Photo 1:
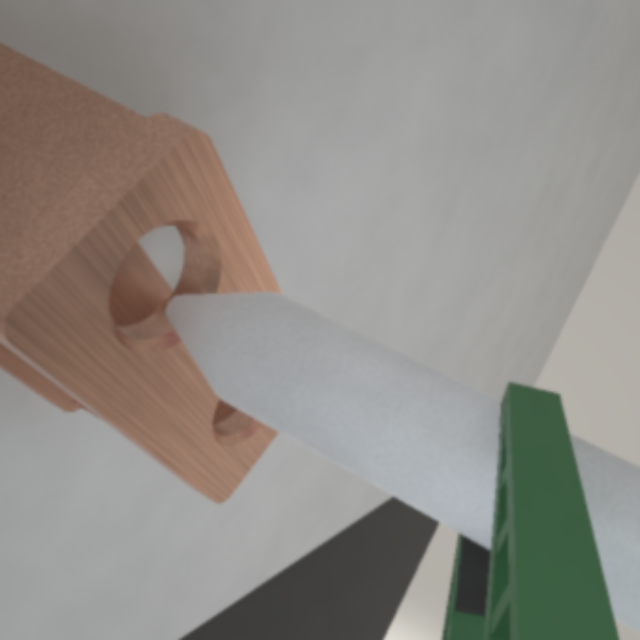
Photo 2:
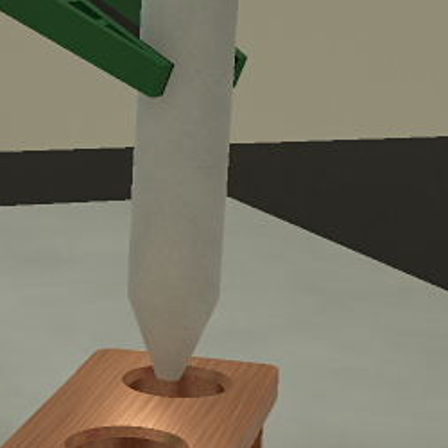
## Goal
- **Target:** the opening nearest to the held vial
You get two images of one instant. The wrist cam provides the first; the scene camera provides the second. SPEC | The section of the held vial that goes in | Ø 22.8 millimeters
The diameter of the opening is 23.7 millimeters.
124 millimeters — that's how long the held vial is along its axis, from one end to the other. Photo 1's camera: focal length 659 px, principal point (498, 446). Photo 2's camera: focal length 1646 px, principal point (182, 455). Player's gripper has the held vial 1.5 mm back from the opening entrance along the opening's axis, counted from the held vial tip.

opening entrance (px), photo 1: (169, 289)
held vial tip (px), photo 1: (178, 308)
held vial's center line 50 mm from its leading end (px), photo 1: (383, 415)
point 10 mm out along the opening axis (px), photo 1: (211, 312)
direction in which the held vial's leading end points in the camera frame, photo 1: [-0.86, -0.43, 0.28]
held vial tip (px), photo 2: (168, 378)
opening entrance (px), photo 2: (177, 380)
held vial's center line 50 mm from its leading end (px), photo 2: (180, 173)
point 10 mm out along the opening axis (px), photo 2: (179, 342)
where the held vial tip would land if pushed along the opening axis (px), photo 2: (168, 384)
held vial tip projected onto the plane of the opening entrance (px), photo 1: (172, 305)

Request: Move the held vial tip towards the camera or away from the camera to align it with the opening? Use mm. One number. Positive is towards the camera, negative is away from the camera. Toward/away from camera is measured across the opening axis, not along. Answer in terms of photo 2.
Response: -3

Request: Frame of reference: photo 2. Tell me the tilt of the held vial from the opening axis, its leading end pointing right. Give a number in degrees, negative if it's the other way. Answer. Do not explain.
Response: -0.8

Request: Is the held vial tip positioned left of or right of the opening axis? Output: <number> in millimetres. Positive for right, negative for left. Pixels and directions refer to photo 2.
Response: -2

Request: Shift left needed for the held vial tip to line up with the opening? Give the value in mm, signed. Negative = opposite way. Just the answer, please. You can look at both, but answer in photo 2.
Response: -2

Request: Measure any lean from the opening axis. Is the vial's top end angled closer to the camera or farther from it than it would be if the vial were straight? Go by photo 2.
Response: It's angled farther from the camera.

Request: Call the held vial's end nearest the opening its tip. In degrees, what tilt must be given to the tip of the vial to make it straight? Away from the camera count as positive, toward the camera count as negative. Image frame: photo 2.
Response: +8.4°

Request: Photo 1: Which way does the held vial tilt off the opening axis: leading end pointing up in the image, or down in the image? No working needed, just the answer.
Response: down

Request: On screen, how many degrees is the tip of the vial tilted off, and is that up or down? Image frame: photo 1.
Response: 1.5°, down
